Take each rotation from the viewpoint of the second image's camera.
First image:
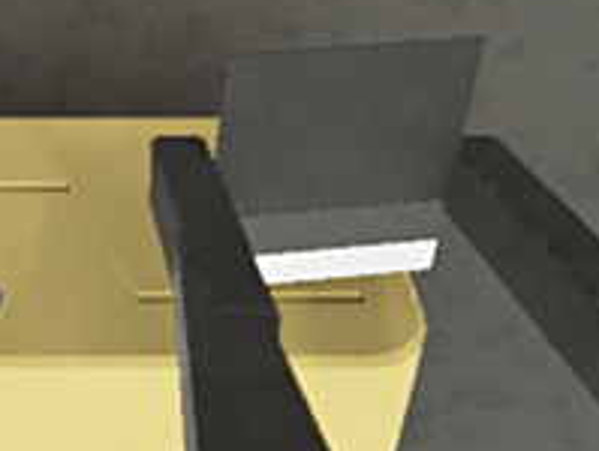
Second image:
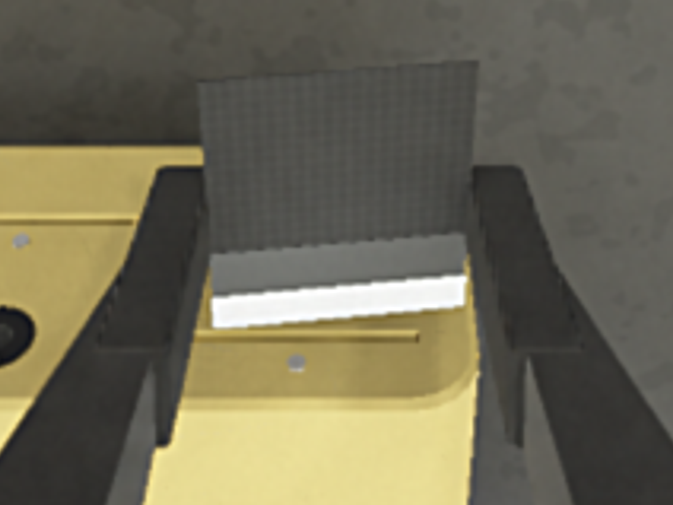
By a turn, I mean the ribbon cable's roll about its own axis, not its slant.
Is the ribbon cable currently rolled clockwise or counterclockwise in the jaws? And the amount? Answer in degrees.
counterclockwise, 6.8°
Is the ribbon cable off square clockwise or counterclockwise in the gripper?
counterclockwise
